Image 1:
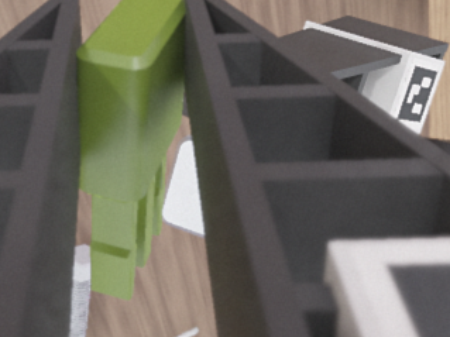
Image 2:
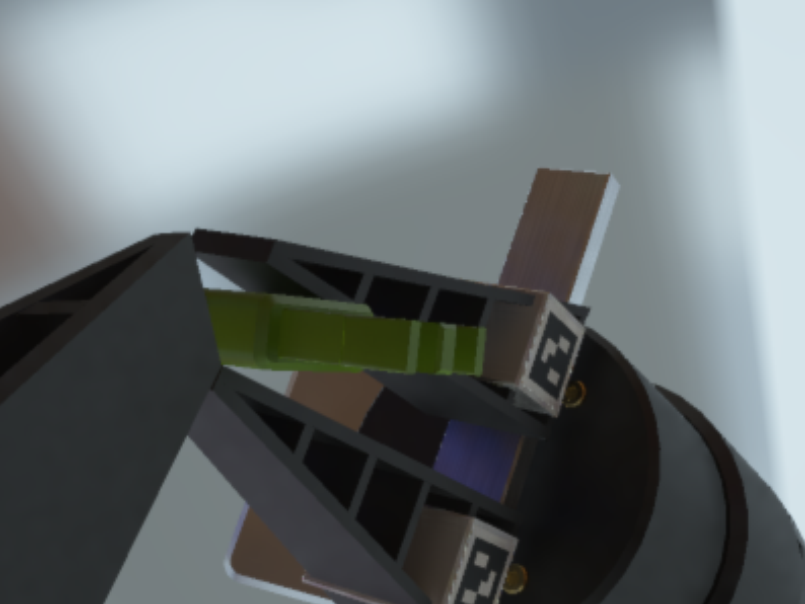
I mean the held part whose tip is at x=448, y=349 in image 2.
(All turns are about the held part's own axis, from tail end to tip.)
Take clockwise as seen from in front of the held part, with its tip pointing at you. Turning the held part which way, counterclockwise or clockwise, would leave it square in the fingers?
clockwise
